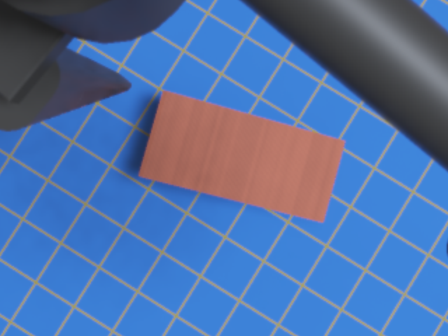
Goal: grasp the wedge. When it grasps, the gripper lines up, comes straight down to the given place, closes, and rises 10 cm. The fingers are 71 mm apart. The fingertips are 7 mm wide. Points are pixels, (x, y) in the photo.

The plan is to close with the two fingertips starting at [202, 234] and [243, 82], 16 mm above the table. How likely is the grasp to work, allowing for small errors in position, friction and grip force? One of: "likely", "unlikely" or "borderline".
borderline
